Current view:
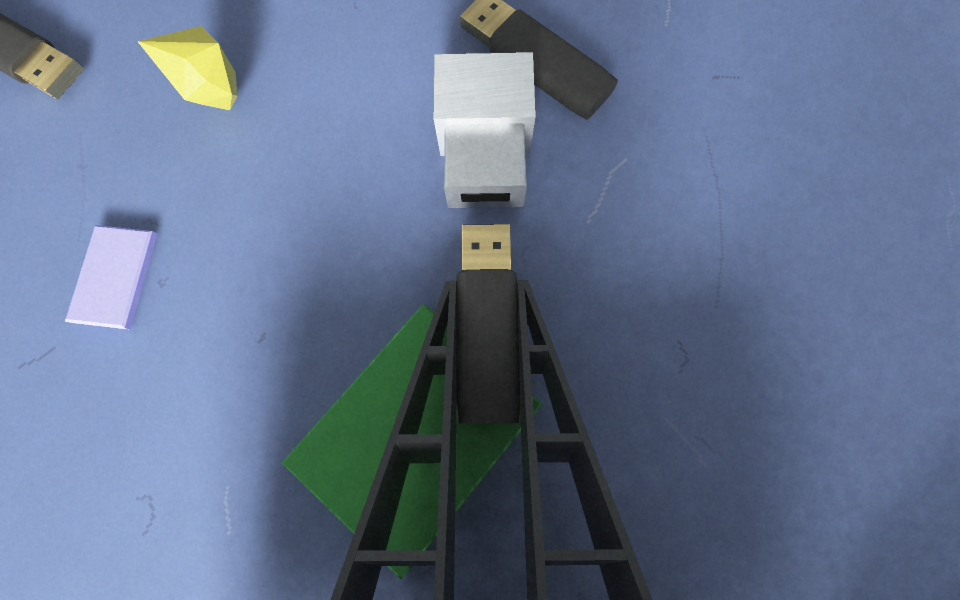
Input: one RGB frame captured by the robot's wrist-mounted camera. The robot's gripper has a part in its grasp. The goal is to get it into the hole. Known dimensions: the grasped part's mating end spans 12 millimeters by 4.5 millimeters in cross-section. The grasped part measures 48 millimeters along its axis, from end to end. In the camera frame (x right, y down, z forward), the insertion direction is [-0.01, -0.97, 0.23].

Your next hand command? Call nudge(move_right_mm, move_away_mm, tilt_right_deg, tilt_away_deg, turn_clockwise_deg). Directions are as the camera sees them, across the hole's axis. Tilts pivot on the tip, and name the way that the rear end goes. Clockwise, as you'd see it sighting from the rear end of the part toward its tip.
nudge(0.0, 0.0, 0, 0, 0)
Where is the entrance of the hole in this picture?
(485, 197)
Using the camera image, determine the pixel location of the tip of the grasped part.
(485, 227)
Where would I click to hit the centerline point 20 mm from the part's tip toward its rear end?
(487, 305)
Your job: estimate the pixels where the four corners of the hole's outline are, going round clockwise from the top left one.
(460, 193), (510, 192), (509, 201), (461, 202)
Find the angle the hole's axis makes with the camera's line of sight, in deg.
65
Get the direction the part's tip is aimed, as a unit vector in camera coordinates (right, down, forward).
[-0.01, -0.97, 0.23]
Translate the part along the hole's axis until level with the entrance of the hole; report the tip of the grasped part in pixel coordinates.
(485, 197)
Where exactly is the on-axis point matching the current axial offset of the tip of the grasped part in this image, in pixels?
(485, 227)
